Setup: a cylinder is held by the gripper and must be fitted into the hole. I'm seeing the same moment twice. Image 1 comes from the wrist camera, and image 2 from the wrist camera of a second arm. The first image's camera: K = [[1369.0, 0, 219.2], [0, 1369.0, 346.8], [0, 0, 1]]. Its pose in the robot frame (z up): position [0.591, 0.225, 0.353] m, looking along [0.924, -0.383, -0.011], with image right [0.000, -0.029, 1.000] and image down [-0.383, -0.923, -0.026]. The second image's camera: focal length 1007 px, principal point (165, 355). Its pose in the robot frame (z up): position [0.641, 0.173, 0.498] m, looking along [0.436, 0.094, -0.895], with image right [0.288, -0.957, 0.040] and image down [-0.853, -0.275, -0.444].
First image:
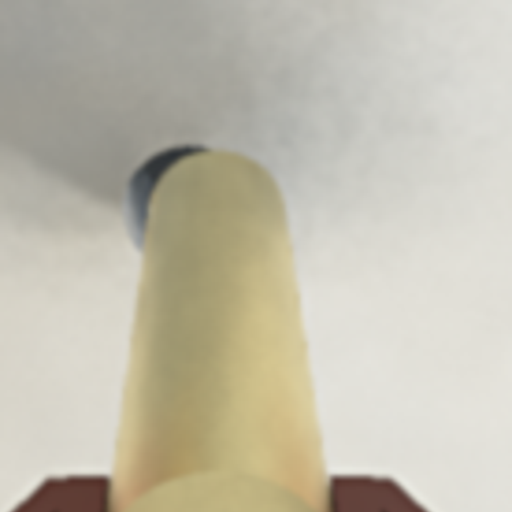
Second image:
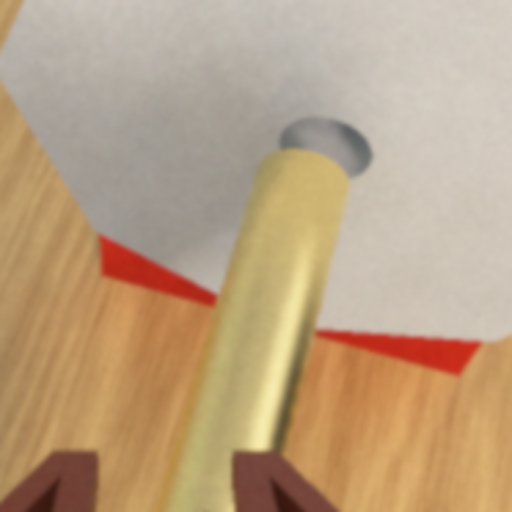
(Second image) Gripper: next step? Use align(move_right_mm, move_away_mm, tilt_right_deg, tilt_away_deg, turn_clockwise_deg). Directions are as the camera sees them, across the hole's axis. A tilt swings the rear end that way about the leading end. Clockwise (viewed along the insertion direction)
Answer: align(2.4, 3.8, -1, 0, 0)
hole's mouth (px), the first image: (189, 211)
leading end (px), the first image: (217, 217)
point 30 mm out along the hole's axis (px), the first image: (184, 289)
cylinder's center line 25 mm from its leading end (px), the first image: (218, 291)
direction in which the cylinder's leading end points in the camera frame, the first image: [0.00, -0.40, 0.92]
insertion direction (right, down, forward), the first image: [0.00, -0.38, 0.92]
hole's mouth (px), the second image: (325, 150)
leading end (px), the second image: (302, 181)
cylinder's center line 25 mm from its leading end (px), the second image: (271, 297)
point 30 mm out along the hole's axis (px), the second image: (287, 282)
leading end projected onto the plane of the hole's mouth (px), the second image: (316, 134)
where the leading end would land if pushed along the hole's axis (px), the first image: (217, 192)

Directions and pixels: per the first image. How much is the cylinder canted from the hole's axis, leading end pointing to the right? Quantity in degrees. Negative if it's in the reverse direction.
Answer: 0

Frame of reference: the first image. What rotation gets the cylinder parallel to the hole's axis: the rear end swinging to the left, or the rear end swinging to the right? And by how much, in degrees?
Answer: 0°

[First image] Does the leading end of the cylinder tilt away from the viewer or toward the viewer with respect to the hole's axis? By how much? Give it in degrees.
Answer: 1° toward

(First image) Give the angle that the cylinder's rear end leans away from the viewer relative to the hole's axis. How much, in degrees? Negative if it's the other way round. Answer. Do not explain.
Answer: 1
